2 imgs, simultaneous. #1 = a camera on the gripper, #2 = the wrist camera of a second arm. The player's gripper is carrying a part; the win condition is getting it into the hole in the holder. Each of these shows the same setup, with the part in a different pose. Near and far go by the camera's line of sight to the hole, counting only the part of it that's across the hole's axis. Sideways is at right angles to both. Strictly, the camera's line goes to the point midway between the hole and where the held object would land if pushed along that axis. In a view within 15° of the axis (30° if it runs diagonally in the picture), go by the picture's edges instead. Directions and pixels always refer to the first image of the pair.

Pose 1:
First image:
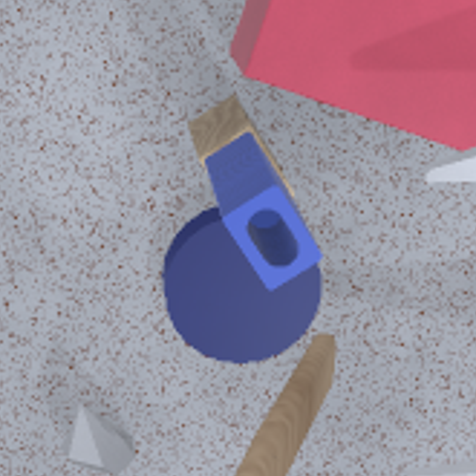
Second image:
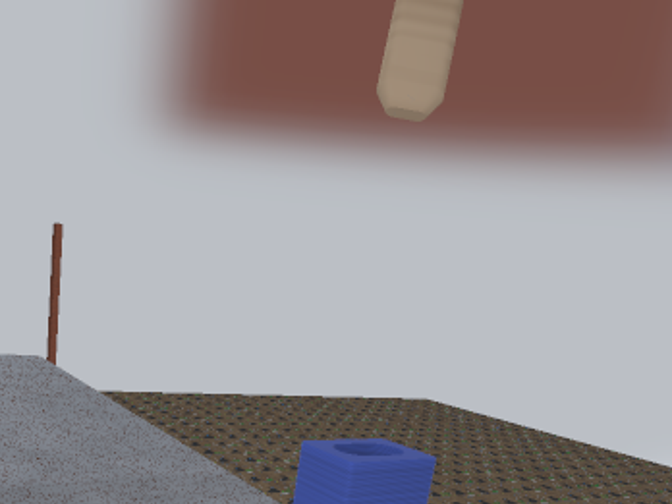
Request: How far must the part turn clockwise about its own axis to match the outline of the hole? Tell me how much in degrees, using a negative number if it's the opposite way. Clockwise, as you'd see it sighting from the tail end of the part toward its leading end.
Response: -35
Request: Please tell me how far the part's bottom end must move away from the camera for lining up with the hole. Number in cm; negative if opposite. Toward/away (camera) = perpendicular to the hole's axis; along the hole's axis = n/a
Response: -0.54

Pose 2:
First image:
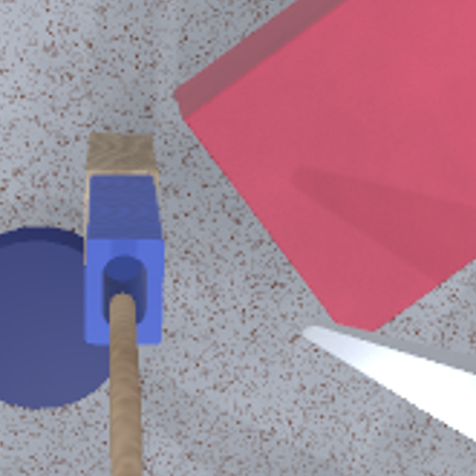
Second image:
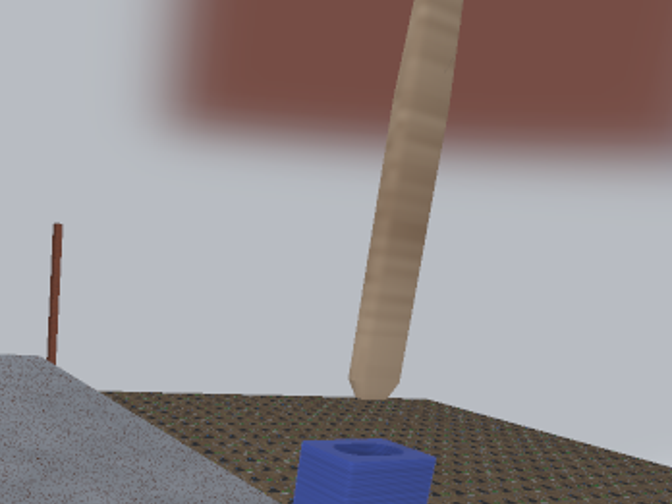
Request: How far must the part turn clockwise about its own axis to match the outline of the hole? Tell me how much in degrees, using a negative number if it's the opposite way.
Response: 0
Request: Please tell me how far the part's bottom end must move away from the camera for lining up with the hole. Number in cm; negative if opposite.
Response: -0.12

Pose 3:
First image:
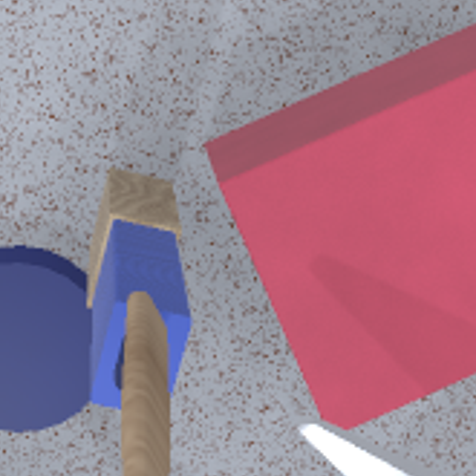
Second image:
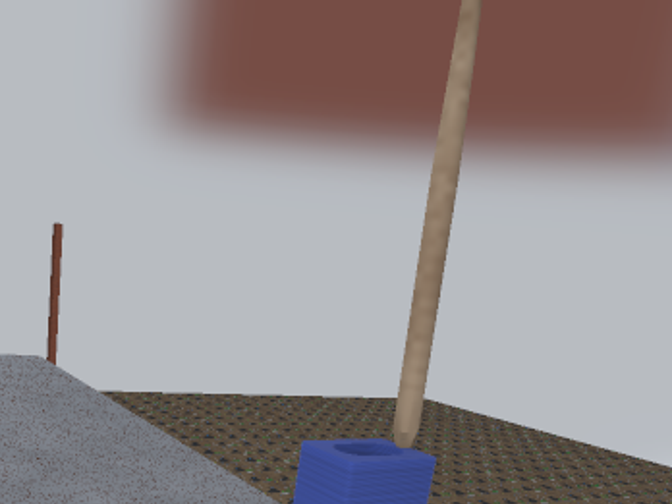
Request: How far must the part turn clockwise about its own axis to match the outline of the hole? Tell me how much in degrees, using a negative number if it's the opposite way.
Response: 40
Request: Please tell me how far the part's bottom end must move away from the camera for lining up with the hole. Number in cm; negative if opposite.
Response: 1.20

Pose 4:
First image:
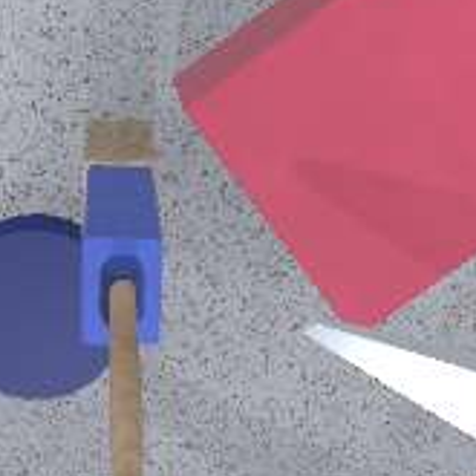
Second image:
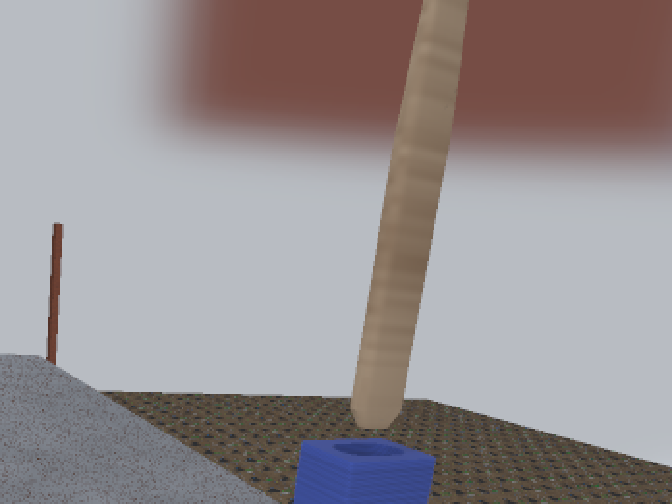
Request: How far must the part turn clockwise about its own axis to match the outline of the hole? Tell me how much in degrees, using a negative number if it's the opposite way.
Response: 0
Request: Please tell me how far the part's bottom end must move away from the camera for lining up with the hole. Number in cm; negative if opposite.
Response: 0.00

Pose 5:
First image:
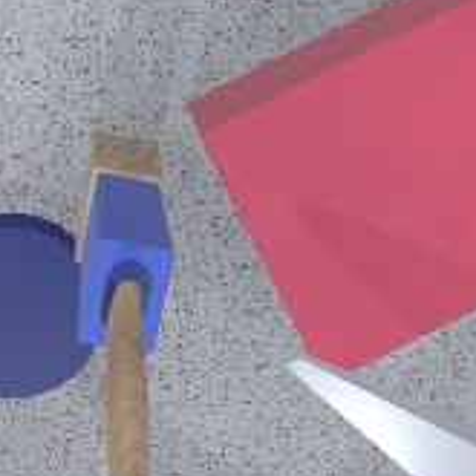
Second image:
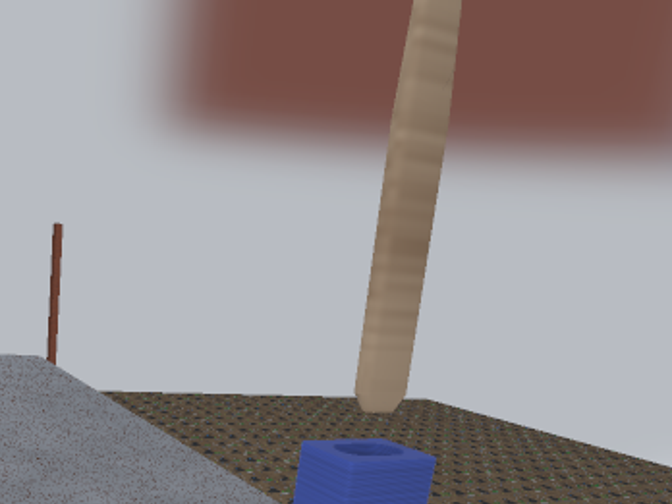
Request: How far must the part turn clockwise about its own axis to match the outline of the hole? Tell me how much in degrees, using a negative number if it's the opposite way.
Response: -4
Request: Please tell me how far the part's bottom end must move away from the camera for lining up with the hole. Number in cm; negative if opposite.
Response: 0.21
